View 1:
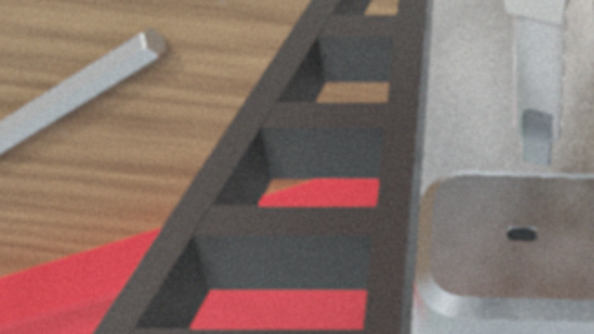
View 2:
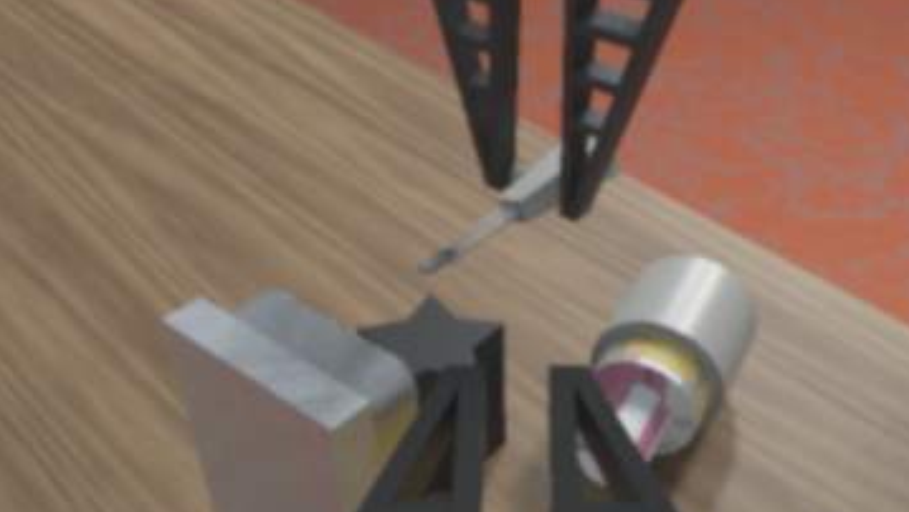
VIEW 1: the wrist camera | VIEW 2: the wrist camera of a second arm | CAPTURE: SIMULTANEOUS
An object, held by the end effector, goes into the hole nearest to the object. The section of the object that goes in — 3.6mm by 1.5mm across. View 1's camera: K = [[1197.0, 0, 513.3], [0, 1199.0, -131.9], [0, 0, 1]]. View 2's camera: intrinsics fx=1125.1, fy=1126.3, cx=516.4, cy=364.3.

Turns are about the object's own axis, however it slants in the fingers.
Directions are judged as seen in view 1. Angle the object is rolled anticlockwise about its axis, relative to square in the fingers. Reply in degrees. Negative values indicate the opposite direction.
-17
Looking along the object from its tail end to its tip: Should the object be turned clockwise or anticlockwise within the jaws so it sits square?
Anticlockwise
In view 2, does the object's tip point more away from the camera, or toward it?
Toward
